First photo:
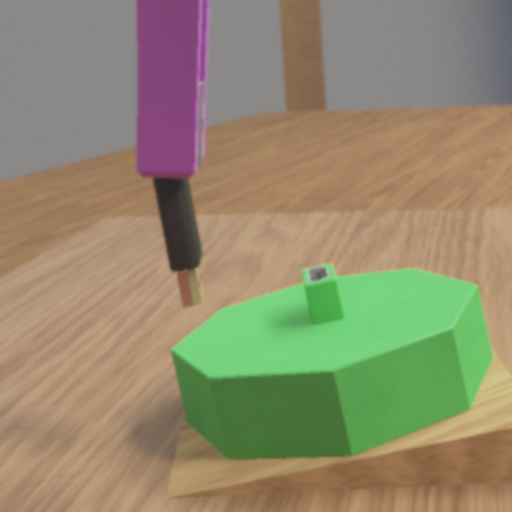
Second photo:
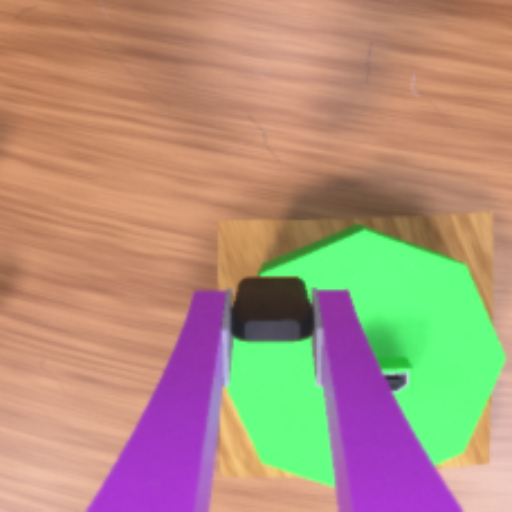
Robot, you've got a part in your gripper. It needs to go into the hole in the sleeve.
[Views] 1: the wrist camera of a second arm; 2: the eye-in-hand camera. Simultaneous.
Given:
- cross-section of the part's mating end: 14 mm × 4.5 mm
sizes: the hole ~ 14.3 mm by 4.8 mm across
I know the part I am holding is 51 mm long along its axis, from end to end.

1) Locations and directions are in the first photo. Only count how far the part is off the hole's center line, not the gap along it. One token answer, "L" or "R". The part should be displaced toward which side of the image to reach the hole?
R
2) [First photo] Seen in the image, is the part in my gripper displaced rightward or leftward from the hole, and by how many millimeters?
Leftward, 33.0 mm
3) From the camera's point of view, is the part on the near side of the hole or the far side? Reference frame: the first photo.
The near side.
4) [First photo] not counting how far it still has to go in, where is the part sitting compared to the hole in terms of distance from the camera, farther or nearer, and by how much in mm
nearer, 28.0 mm
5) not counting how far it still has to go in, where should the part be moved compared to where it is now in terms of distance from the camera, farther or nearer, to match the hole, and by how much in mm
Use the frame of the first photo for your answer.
farther, 28.0 mm
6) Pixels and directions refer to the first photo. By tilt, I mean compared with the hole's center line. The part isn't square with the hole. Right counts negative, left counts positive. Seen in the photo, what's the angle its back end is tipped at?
-2°
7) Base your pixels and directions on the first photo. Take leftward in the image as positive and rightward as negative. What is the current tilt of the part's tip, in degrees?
2°
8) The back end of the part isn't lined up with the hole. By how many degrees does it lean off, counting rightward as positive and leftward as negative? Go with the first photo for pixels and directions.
+2°
